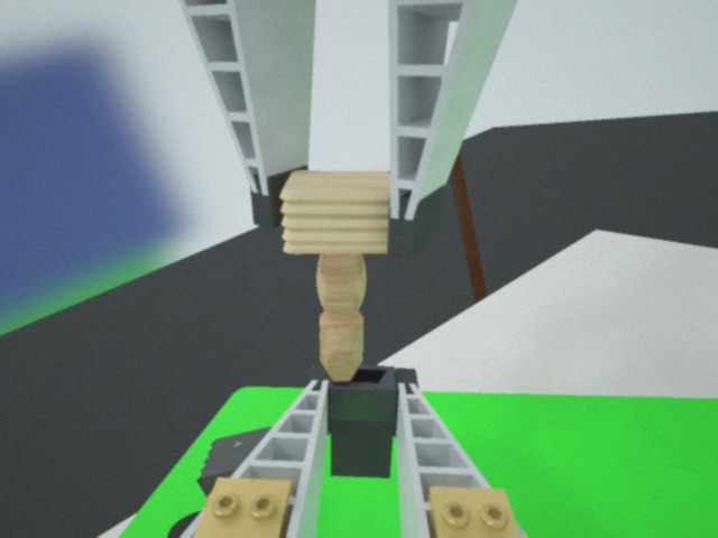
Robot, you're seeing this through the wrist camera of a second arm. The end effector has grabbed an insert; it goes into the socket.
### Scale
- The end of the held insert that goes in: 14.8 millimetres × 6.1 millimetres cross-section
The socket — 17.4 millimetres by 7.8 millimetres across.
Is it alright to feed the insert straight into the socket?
Not yet. Roll the insert 3.9° clockwise, as seen from its rear end. Move the insert 7.8 mm right and 2.3 mm away from the camera. Then push it straight in.
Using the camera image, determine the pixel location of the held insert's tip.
(341, 377)
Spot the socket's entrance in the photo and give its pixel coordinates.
(363, 375)
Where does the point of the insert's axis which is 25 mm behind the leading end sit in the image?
(341, 317)
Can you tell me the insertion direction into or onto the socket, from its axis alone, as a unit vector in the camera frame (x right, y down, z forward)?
[-0.02, 0.91, 0.41]
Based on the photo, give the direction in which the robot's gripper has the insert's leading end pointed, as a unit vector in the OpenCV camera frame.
[-0.02, 0.90, 0.43]
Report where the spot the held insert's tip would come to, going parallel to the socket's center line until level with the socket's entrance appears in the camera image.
(341, 379)
